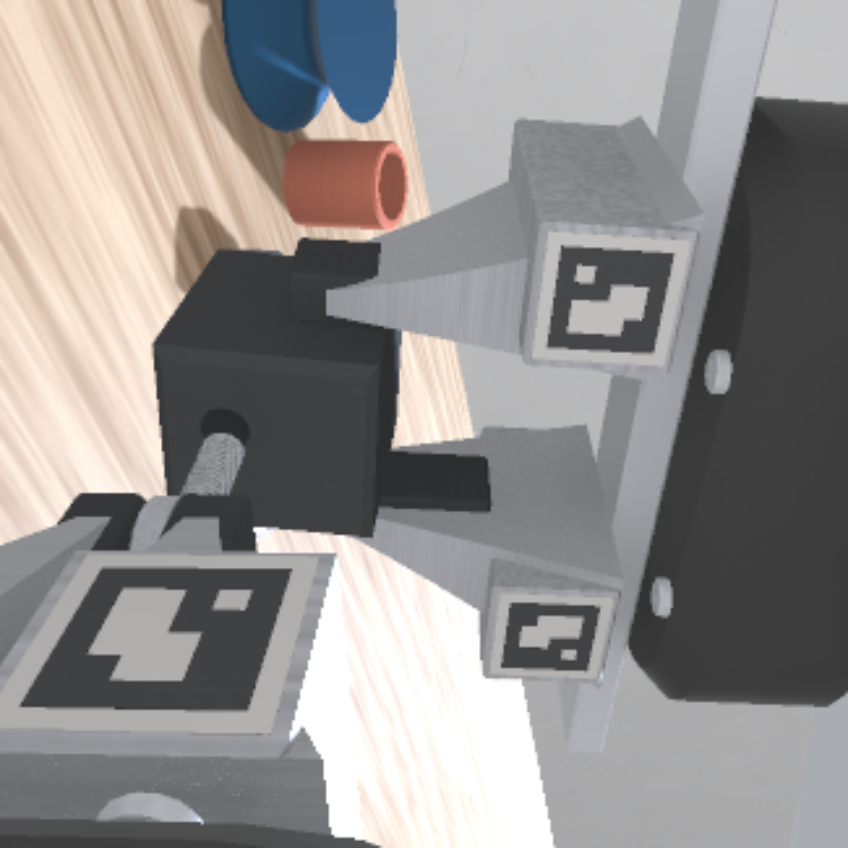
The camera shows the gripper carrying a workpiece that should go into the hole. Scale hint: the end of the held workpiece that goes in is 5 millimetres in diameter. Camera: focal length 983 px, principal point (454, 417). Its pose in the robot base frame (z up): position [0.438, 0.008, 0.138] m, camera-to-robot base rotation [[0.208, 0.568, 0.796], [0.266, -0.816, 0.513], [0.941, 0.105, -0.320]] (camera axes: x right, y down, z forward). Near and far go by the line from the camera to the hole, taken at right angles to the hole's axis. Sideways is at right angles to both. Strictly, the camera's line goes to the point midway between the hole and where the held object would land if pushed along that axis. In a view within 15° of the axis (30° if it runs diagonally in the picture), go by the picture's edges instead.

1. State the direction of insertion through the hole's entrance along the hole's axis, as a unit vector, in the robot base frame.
[0.39, 0.88, -0.27]
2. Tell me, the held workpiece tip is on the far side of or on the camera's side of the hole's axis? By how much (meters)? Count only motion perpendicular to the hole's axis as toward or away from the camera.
Camera's side, 0.0009 m
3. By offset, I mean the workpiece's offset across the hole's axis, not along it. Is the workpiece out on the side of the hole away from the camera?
No
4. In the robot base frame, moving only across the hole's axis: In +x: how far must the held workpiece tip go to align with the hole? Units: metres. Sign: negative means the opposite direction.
0.0001
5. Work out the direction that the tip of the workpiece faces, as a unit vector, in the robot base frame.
[0.35, 0.90, -0.27]
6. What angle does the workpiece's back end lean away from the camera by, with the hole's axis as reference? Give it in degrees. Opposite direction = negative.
2
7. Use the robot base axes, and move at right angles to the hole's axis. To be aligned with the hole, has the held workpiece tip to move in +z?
No
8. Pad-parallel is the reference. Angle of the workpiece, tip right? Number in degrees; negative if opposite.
1
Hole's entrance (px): (224, 430)
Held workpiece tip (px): (224, 448)
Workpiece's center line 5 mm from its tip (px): (213, 475)
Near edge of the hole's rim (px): (232, 412)
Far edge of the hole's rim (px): (216, 448)
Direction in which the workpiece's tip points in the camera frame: [0.05, -0.57, 0.82]
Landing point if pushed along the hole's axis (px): (233, 428)
